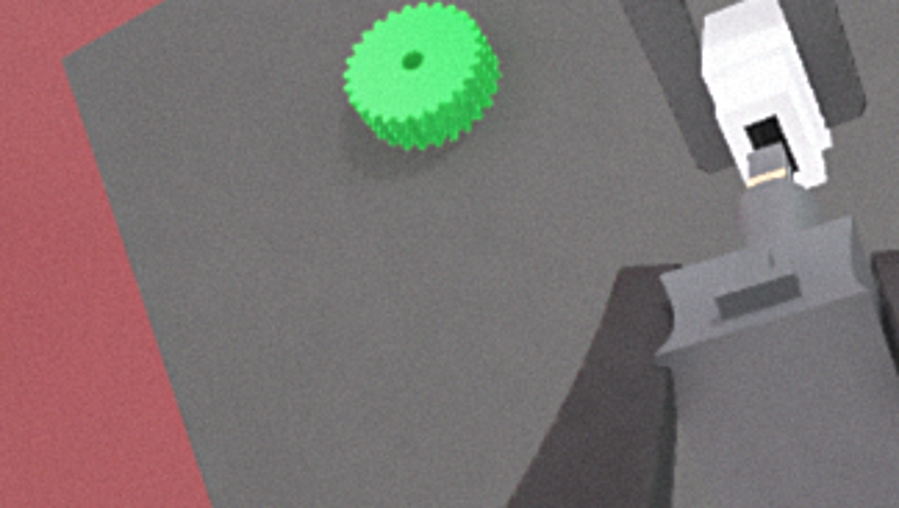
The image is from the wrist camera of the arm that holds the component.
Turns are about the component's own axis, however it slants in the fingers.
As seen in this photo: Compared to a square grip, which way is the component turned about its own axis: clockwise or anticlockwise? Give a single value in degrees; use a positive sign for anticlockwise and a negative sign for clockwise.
15
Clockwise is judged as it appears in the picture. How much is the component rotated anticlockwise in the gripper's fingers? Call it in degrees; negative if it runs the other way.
15
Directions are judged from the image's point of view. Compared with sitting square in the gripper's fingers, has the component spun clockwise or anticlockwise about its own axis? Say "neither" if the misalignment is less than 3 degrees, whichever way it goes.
anticlockwise
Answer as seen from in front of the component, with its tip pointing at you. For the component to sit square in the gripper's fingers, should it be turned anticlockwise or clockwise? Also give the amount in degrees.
15 degrees anticlockwise
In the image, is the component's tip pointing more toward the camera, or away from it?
away
